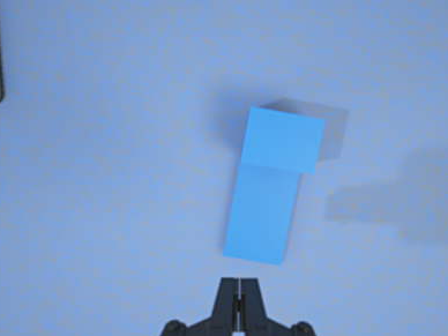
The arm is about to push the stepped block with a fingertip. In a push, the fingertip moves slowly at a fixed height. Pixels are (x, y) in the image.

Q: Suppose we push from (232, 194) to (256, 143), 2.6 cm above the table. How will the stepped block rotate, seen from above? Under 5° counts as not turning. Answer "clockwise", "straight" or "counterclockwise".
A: clockwise
